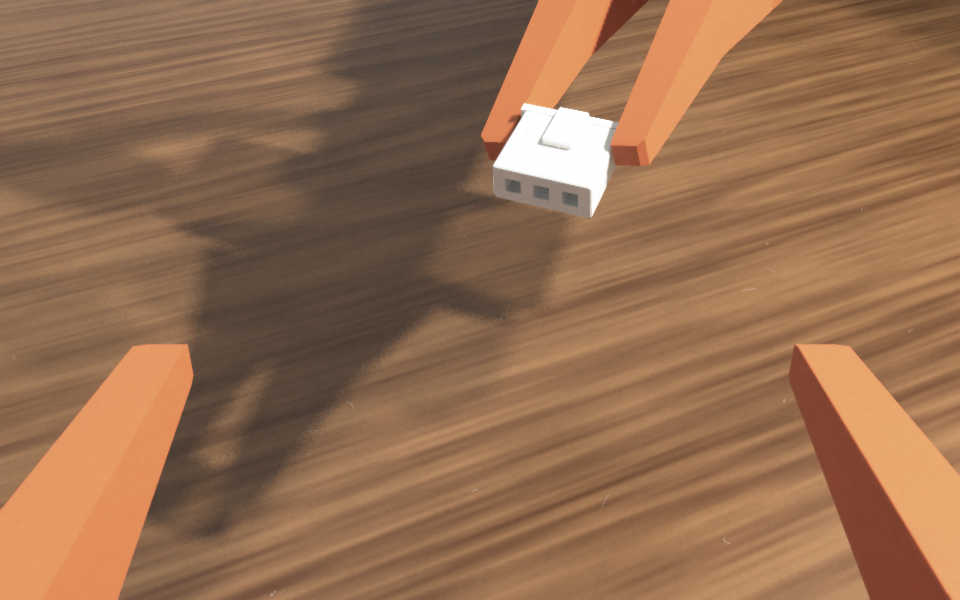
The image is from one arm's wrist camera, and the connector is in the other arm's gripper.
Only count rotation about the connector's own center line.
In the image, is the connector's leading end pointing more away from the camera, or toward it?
Toward
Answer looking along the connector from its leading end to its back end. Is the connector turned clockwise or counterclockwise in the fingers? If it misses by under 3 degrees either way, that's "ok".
Clockwise
